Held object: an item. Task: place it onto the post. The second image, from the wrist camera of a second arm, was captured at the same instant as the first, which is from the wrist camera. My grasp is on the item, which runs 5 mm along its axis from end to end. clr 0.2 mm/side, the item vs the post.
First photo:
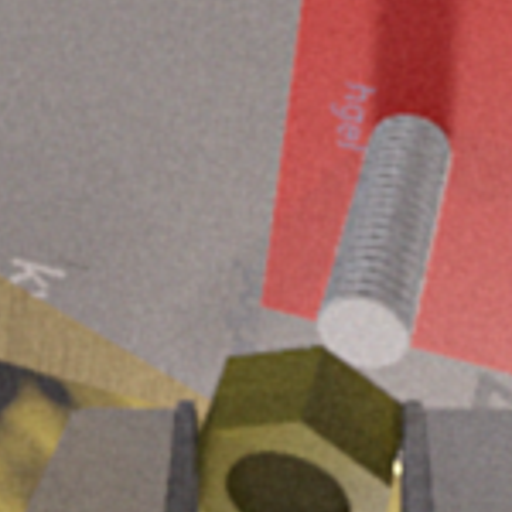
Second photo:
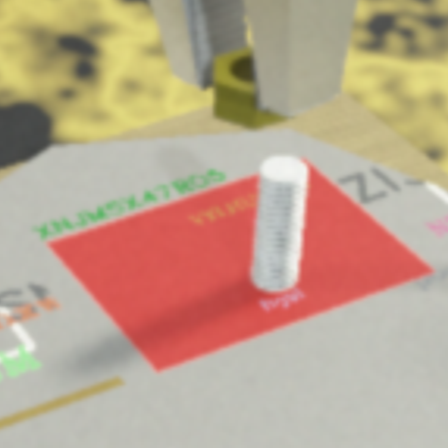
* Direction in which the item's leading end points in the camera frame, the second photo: [0.05, 0.72, 0.69]
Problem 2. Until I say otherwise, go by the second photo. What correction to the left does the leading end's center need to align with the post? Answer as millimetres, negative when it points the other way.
-4
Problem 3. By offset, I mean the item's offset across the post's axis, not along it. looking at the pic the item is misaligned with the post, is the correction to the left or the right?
to the right
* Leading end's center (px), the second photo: (253, 106)
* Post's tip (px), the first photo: (362, 333)
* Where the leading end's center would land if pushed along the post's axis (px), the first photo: (356, 256)
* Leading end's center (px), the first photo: (312, 413)
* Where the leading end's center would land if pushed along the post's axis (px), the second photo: (247, 186)
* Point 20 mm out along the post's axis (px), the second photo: (296, 23)
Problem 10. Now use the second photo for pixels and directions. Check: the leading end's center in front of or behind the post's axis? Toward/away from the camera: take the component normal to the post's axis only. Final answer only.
In front
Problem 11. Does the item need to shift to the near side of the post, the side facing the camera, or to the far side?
far
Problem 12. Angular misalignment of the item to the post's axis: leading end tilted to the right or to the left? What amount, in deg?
0°
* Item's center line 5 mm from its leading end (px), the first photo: (288, 496)
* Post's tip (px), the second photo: (283, 168)
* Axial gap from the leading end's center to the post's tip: 11 mm
